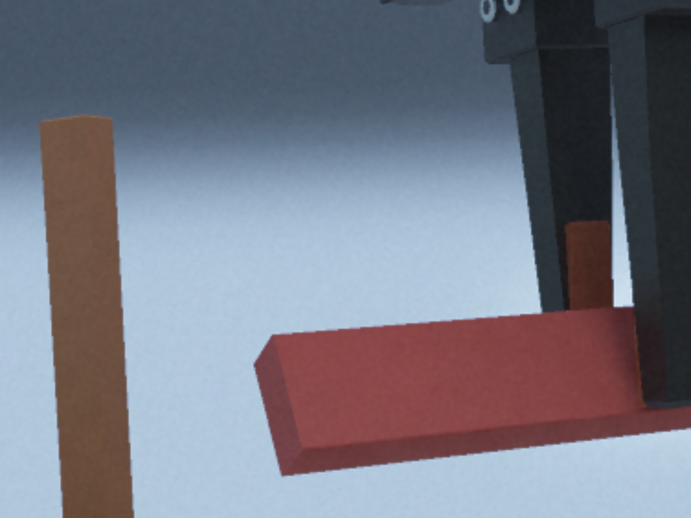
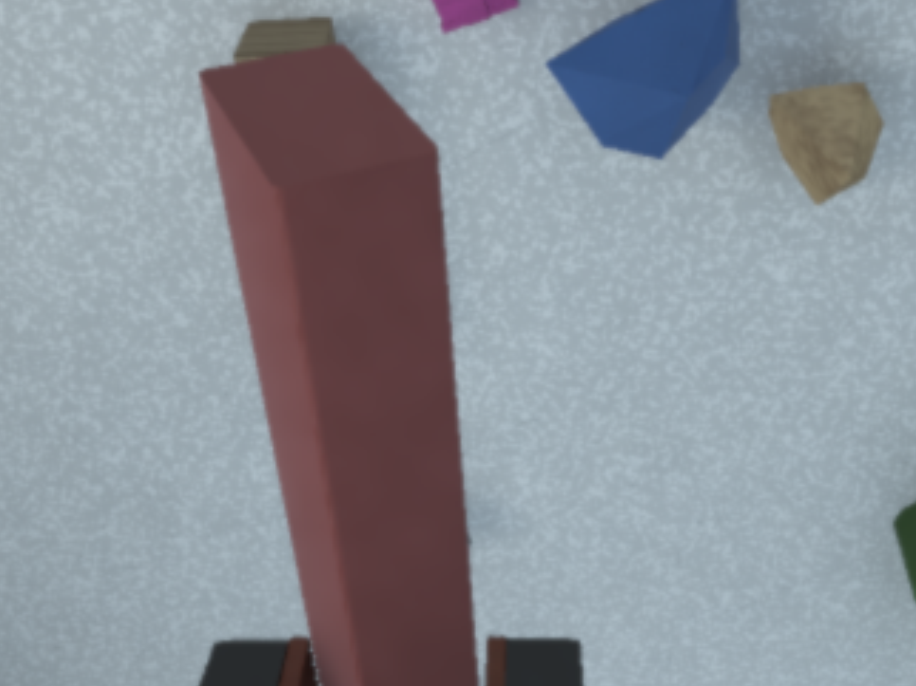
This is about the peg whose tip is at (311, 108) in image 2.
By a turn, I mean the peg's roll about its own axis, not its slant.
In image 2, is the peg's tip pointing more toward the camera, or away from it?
Toward
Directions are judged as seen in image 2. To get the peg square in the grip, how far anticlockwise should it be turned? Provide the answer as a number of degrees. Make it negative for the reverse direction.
-26
